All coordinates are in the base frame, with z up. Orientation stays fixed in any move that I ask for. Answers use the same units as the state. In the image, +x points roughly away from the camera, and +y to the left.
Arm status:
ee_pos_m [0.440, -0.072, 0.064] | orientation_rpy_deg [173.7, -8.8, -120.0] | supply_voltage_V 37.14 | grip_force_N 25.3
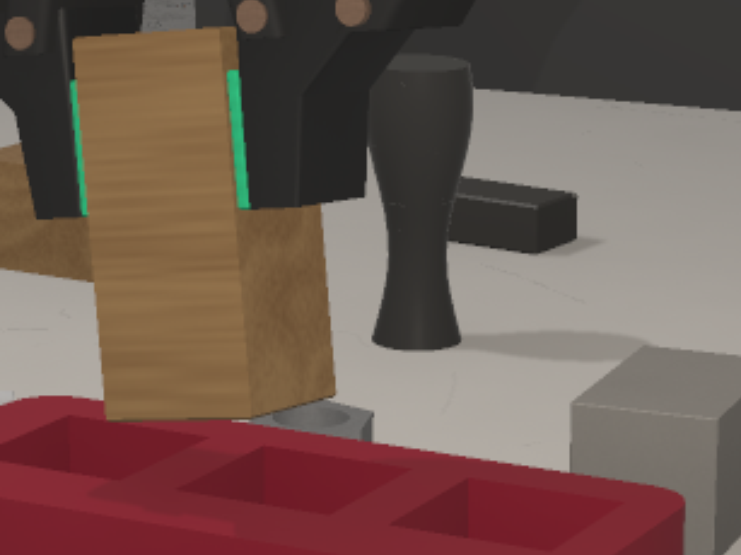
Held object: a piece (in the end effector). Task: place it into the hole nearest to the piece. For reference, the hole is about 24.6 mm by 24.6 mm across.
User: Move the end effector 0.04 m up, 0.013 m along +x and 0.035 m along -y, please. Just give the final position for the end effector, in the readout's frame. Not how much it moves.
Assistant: [0.453, -0.107, 0.104]
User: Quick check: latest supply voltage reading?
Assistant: 37.14 V
